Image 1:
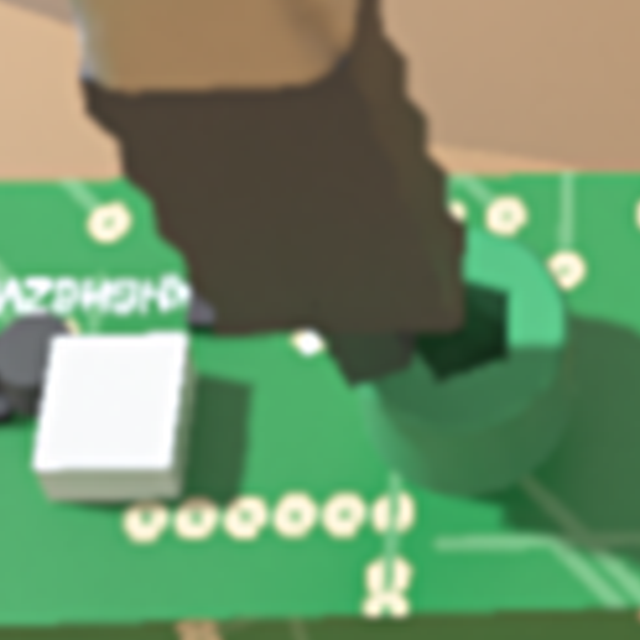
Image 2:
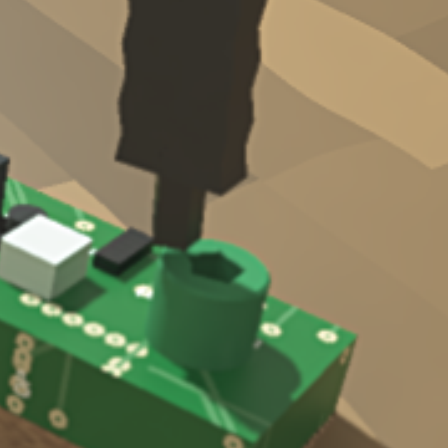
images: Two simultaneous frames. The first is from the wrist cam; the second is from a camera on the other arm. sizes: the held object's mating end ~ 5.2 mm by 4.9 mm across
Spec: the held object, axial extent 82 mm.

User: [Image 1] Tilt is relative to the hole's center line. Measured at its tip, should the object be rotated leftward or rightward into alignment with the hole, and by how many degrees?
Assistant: Leftward, 6°

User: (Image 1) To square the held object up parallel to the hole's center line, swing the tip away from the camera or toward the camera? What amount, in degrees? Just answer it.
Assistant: Toward, 1 degree

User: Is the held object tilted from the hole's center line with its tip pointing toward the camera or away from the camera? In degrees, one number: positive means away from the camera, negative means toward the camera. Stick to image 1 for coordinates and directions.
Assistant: 1

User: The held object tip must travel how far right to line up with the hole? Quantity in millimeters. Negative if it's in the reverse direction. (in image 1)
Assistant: 4.5

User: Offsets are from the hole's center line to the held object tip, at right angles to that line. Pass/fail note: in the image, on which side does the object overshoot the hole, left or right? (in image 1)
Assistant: Left

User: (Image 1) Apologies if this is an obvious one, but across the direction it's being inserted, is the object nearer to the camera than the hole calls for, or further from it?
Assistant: nearer

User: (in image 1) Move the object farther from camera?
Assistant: Yes

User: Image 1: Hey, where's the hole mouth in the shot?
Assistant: (460, 325)

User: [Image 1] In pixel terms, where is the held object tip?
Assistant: (372, 342)

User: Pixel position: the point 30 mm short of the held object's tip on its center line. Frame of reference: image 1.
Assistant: (245, 73)

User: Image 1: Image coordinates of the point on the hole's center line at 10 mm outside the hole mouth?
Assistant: (449, 239)

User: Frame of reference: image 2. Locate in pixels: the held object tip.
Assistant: (174, 239)

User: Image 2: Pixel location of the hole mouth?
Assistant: (215, 266)

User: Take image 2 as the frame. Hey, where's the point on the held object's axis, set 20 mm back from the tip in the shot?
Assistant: (191, 49)

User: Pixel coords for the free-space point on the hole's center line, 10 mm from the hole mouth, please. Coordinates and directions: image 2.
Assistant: (236, 178)

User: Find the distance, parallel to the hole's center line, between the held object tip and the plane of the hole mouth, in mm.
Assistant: 2.0 mm

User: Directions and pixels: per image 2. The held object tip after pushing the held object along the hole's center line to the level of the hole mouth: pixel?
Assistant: (171, 255)

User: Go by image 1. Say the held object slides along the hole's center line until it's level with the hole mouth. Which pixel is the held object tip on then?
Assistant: (375, 358)
